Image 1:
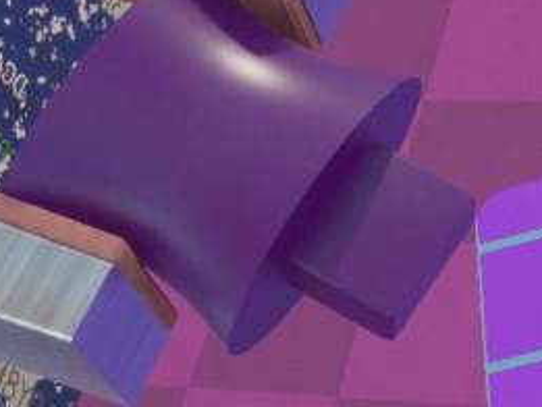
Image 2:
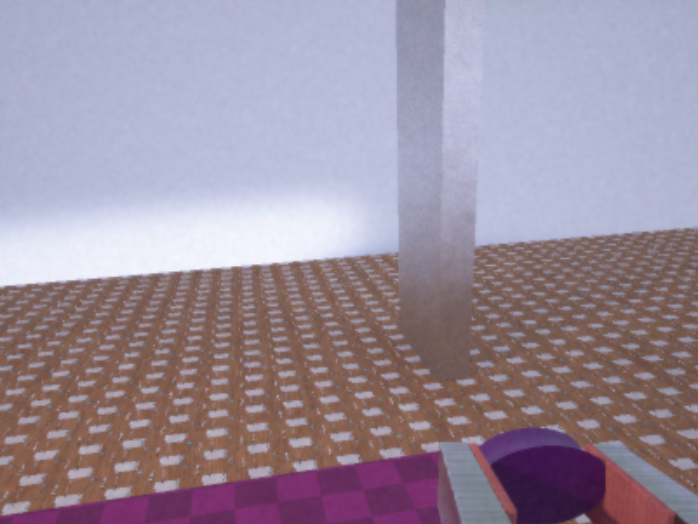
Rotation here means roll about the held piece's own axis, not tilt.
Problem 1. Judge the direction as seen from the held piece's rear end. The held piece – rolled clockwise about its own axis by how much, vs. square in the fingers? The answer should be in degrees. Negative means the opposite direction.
-12.1

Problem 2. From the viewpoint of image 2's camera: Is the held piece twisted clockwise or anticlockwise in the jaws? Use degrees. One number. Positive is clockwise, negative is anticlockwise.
-12.1

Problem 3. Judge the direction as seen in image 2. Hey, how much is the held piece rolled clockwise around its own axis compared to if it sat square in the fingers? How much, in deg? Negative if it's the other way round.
-12.1

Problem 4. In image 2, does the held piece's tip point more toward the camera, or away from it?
away

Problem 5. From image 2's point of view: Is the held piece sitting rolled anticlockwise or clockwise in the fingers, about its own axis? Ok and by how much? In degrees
12.1° anticlockwise
